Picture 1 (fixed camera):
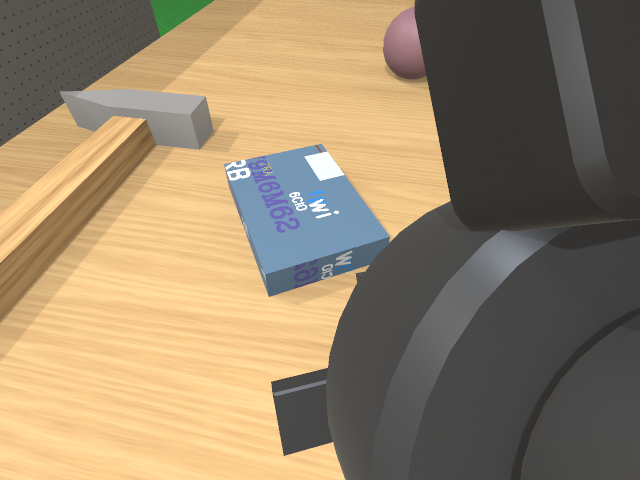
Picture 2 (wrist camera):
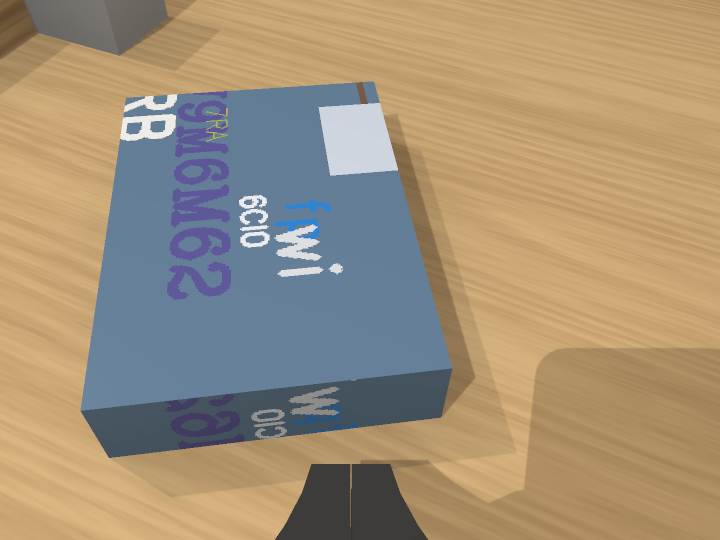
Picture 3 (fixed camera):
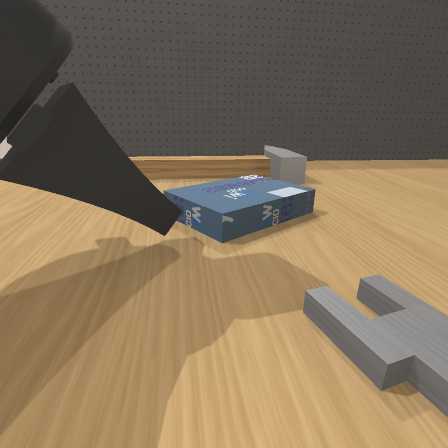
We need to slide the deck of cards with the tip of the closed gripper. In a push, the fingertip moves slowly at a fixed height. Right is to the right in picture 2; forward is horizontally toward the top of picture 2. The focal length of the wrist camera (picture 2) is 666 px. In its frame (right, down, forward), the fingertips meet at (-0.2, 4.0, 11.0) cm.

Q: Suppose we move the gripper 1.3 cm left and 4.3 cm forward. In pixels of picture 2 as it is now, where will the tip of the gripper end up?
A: (287, 304)

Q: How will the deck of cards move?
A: It slides along with almost no turn.
